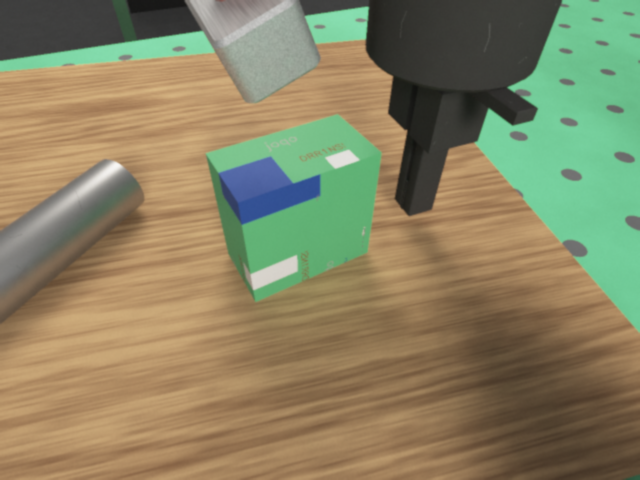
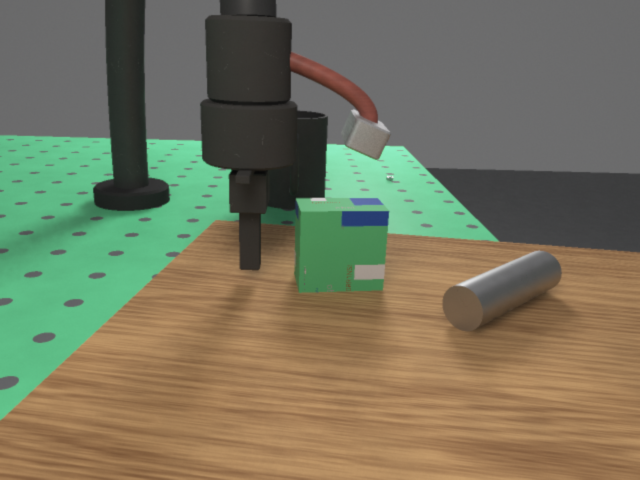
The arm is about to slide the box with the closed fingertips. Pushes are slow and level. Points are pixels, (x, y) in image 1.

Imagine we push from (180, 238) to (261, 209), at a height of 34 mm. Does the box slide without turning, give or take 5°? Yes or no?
No
